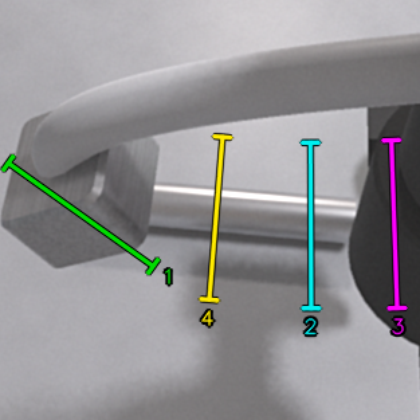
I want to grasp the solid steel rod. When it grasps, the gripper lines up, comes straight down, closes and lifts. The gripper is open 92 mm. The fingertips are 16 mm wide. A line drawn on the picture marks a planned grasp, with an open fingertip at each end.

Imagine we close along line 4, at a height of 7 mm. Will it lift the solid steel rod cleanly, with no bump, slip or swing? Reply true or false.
true
